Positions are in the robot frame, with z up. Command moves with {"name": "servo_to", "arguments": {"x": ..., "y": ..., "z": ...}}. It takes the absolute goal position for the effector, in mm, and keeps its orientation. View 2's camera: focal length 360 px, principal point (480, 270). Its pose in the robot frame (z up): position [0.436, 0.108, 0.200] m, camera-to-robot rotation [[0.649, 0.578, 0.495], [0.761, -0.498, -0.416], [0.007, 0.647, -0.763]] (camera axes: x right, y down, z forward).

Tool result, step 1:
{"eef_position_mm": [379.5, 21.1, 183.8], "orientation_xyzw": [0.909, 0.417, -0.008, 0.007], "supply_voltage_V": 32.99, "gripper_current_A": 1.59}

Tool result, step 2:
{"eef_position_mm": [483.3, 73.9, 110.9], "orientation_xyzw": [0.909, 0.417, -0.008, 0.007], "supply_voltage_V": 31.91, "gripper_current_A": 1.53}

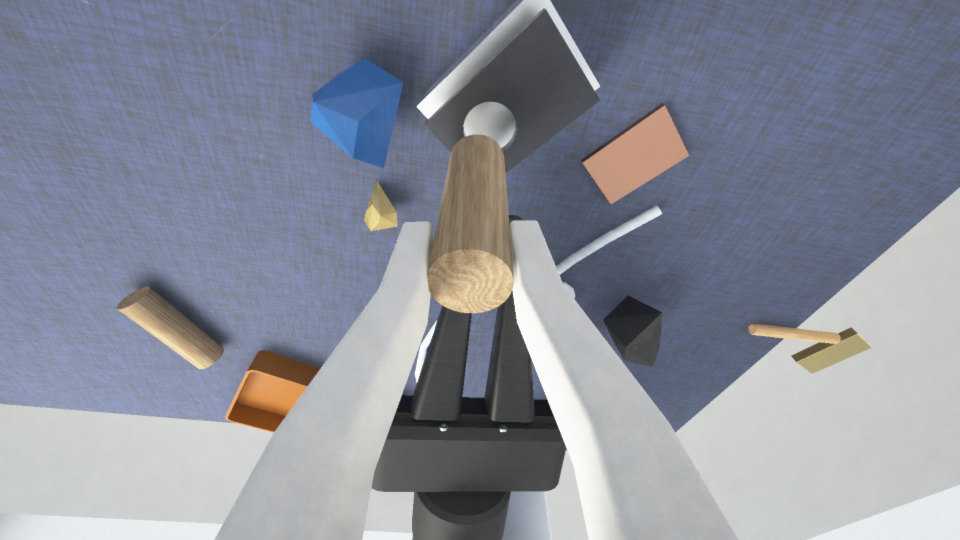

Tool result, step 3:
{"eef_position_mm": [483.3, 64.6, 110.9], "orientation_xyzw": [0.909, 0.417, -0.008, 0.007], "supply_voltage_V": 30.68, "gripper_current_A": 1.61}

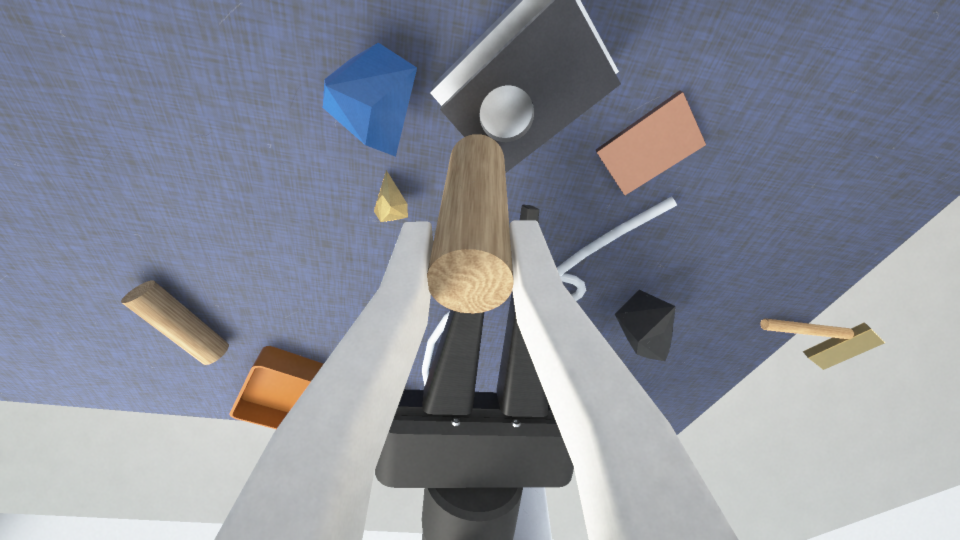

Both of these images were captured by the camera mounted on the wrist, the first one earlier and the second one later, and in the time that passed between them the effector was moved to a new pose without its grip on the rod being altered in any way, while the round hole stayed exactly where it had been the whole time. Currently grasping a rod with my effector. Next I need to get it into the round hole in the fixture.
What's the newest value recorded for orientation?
[0.909, 0.417, -0.008, 0.007]
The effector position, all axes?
[483.3, 64.6, 110.9]
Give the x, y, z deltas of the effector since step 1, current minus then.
[103.8, 43.5, -72.9]
